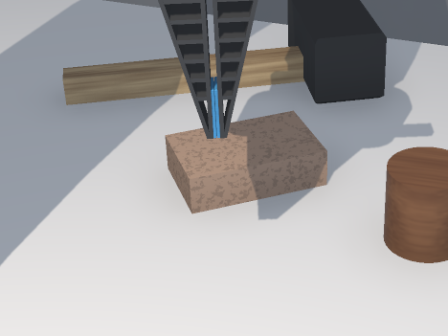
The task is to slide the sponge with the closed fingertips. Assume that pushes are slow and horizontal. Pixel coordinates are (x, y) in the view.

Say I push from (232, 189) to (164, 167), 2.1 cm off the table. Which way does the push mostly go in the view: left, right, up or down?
left

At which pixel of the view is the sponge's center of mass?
(245, 159)

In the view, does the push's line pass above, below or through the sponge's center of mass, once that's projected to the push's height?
Below it

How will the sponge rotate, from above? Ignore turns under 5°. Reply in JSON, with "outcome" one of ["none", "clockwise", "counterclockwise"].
{"outcome": "clockwise"}
